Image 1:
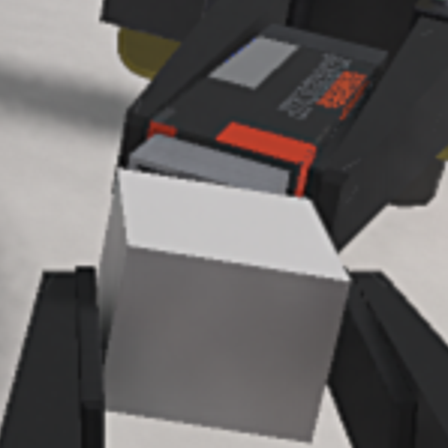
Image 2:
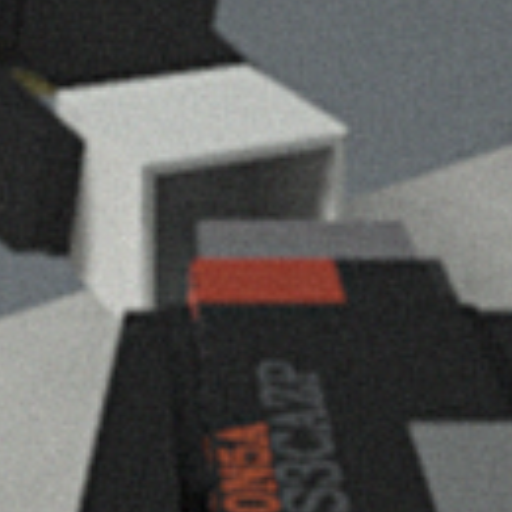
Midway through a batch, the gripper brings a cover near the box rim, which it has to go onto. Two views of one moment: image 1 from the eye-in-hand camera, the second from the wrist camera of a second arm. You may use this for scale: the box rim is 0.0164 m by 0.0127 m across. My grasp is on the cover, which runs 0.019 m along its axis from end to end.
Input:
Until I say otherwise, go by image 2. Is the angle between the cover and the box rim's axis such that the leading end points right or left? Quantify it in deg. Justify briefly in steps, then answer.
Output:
Leading end at [245, 234]
10 mm back along its center line: [196, 193]
If it were straight, that would be at [237, 192]
The difference has a component of 40.7 px left
At about 10.89 px/mm, that's 40.7 / 10.89 = 3.7 mm
Its back end leans asin(3.7 / 10) = 22° that way, so its leading end points right
=> 22 degrees right

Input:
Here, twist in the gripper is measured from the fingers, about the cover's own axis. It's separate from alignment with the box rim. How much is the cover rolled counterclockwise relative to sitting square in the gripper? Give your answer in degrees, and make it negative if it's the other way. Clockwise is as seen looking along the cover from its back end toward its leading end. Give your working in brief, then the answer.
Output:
Across its leading end, its midline runs from [244, 320] to [246, 145]
Square in the fingers, that would run from [230, 322] to [260, 144]
So it's rolled about 10° clockwise
=> -10

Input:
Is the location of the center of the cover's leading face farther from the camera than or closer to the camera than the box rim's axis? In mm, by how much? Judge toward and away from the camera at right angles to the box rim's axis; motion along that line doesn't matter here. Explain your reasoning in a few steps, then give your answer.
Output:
Image 2: leading end at [245, 234], box rim at [299, 294]
Image 1: leading end at [198, 255], box rim at [188, 227]
Let g be the gap along the axis, d the offset away from image 2's camera, and s the offset to the right in image 2
s ≈ -3.3 mm
In image 2 it looks 6.0 mm out along the axis: 0.42 g - 0.91 d - 0.02 s = 6.0
In image 1 it looks 1.5 mm out along the axis: 0.44 g + 0.87 d + 0.24 s = 1.5
Solving: g = 9.5 mm, d = -2.2 mm
=> 2.2 mm closer

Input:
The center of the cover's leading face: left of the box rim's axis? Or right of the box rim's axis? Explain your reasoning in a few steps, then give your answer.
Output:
Leading end at [245, 234], box rim at [299, 294]
Gap along the axis ≈ 9.3 mm
Pushed straight on, it lands at [254, 278]
Its miss has a component of 40.7 px left
Scale that way ≈ 12.36 px/mm
Offset = 40.7 / 12.36 = 3.3 mm
=> Left

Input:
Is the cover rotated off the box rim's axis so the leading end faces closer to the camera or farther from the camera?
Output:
Farther
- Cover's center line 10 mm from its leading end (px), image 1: [209, 298]
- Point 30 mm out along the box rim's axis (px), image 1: [91, 335]
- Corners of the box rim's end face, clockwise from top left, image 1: [130, 155], [270, 196], [248, 301], [111, 257]
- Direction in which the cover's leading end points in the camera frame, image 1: [0.01, -0.21, 0.98]
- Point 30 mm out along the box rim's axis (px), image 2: [267, 165]
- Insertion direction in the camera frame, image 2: [0.00, 0.21, -0.98]
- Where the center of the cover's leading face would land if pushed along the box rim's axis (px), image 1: [222, 226]

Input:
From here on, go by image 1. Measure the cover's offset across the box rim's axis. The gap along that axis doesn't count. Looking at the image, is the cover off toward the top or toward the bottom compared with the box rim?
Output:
It's off toward the top of the image.

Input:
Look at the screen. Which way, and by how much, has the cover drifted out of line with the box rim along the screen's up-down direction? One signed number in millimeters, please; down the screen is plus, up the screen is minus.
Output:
-0.7 mm
